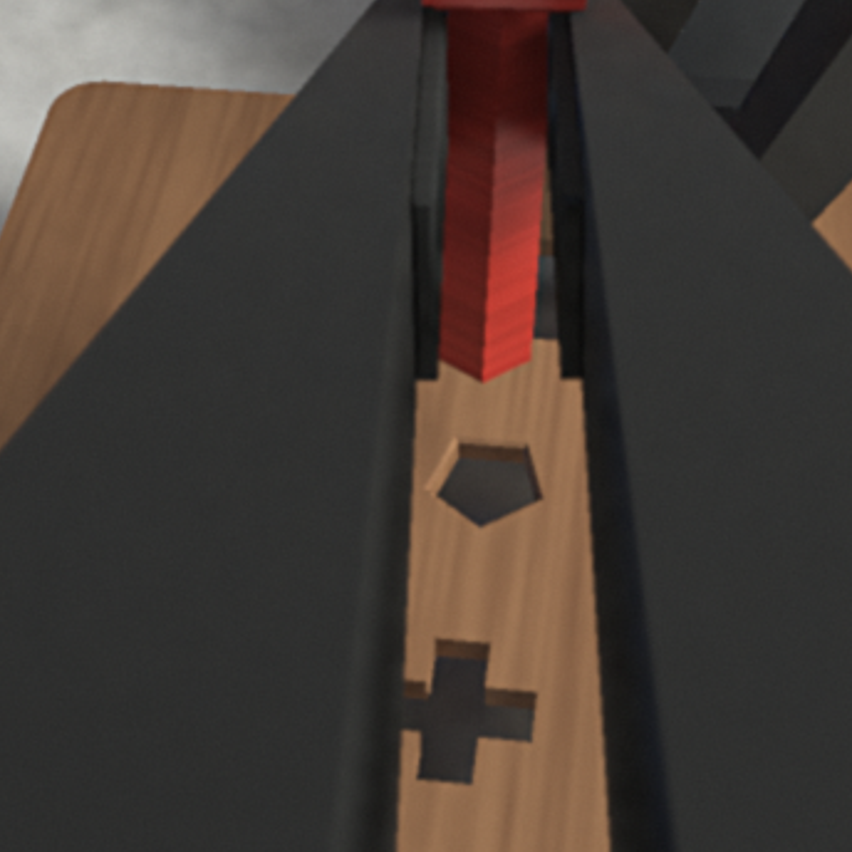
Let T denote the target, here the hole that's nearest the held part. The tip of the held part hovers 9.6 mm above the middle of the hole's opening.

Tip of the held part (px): (482, 350)
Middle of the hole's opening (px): (485, 478)
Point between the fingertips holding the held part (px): (496, 48)
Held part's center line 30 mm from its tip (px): (500, 16)
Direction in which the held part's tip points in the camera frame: [-0.05, 0.82, 0.57]
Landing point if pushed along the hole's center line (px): (483, 437)

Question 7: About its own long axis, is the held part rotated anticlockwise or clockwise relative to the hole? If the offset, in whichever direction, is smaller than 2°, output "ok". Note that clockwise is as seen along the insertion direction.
Anticlockwise

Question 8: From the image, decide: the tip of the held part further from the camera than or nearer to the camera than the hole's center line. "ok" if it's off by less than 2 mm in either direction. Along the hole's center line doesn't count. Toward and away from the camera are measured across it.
Further

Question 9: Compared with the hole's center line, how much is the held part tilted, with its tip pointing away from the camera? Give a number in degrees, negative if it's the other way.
-4

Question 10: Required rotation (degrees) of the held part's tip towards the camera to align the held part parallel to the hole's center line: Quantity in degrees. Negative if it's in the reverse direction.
-4

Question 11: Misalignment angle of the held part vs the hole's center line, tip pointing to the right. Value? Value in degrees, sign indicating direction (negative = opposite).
-3

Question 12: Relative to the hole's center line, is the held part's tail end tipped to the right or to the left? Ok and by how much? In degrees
Right, 3°
